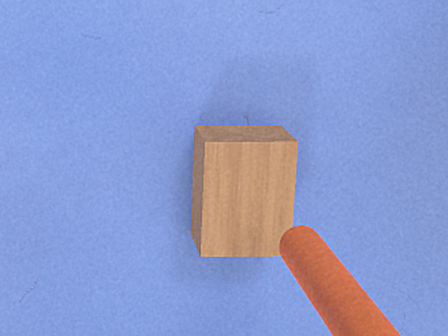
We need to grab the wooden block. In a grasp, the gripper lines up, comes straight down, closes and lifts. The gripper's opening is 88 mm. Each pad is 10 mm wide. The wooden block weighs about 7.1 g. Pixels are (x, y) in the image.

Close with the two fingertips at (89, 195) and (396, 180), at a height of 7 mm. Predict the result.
It's held firmly, and lifts cleanly.
